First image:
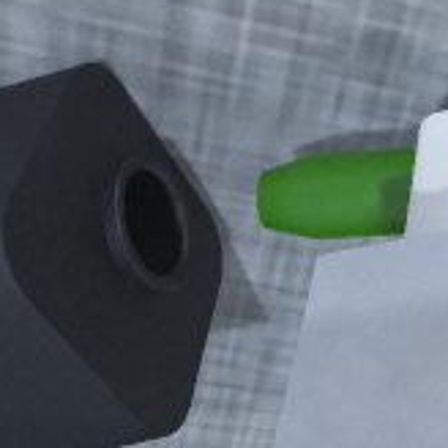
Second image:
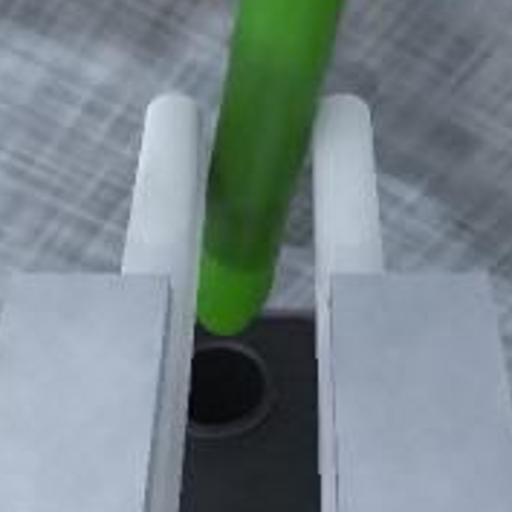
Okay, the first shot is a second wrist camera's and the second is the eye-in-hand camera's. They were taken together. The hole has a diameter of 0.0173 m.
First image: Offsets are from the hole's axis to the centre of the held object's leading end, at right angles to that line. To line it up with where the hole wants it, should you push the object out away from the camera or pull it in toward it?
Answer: Pull in
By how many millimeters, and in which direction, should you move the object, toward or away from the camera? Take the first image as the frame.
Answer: 1.7 mm toward the camera
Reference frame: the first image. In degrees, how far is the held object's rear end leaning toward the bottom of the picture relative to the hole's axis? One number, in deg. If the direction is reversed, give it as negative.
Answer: 11
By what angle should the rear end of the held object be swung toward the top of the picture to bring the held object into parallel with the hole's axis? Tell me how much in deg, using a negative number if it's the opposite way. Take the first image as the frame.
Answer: 11
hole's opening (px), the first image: (158, 220)
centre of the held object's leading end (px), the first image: (266, 199)
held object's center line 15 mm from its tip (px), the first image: (358, 193)
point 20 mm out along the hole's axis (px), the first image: (273, 190)
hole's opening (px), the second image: (217, 381)
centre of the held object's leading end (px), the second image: (223, 312)
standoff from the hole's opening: 17.9 mm
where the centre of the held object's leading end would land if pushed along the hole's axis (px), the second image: (228, 379)
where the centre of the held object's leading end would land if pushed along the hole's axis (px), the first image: (164, 226)
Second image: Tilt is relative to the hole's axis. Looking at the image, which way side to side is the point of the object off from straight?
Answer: Left
